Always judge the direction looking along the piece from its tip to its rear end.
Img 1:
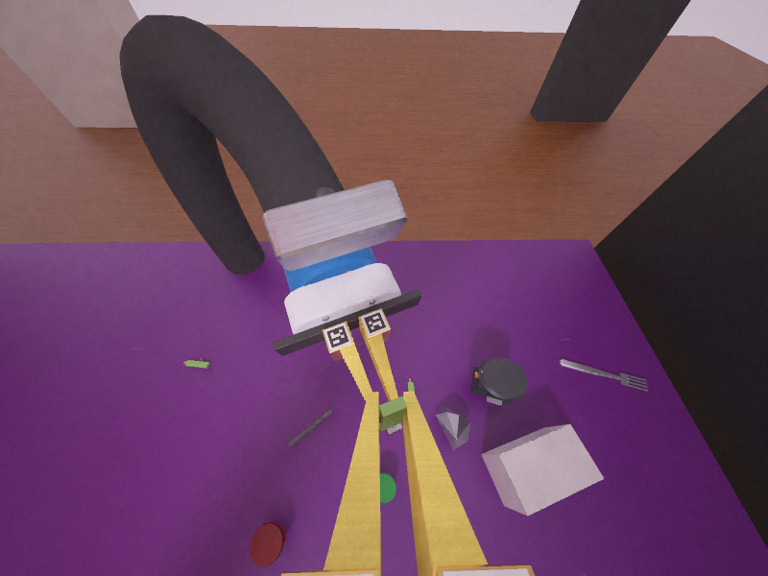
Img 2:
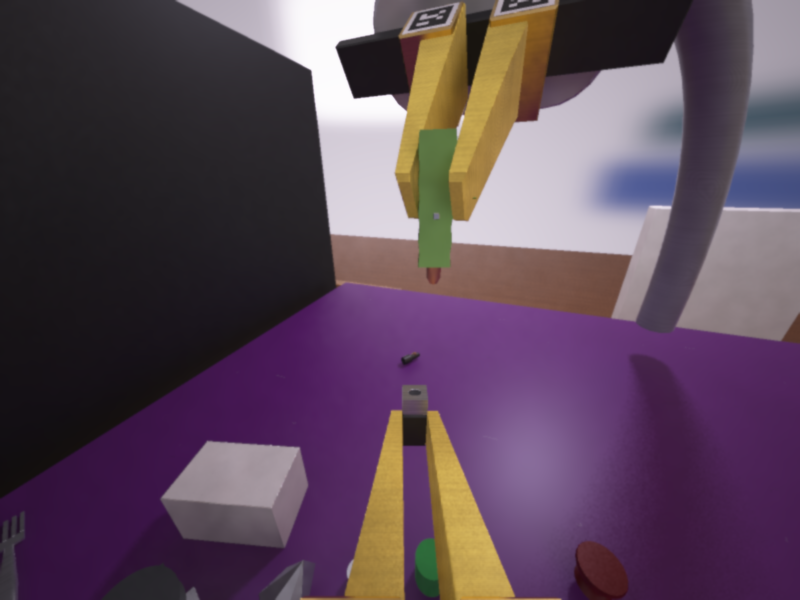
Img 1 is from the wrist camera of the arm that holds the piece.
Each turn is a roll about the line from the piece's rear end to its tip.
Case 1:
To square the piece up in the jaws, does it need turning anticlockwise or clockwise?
anticlockwise
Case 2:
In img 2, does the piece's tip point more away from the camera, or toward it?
away
